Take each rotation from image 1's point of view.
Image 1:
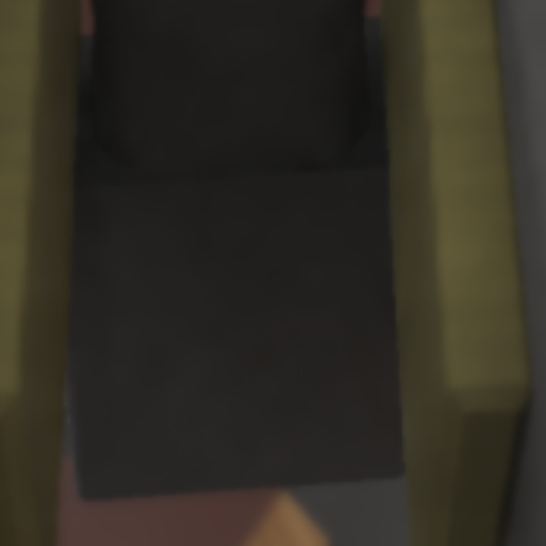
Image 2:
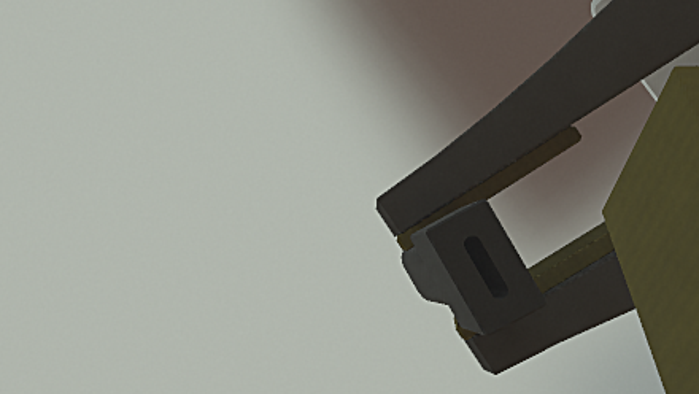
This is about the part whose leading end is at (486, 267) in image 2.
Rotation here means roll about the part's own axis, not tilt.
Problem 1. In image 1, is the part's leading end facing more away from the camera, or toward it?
Away

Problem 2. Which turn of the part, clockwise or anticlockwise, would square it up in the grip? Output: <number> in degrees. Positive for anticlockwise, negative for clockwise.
-4
